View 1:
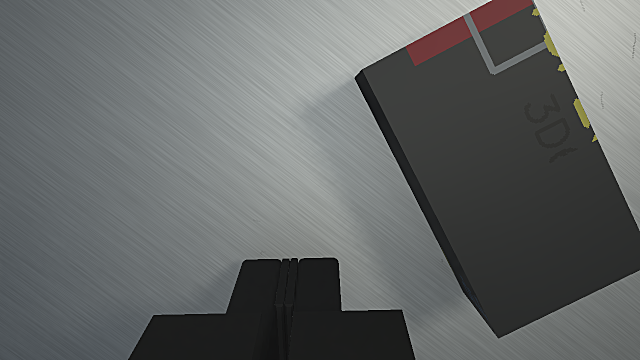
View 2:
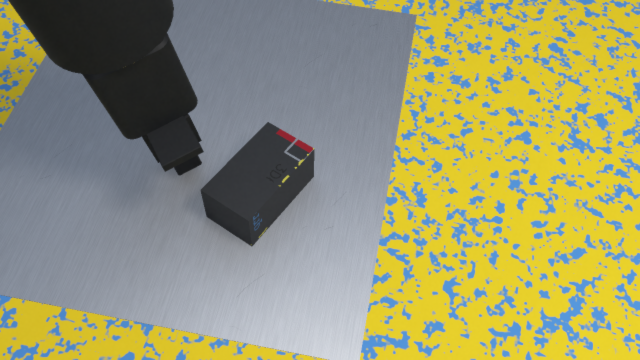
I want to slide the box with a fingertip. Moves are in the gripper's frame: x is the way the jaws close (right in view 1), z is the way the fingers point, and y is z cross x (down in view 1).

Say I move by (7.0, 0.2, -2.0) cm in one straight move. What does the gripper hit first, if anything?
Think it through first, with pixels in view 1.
Path of the gripper's tip: (291, 287) to (599, 330)
Height above the table: 0.5 cm to 2.5 cm
After 3.1 cm, a finger hits the box at (463, 277).
Answer: The box

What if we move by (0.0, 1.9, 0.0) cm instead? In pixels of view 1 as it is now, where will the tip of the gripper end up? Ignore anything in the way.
(294, 352)
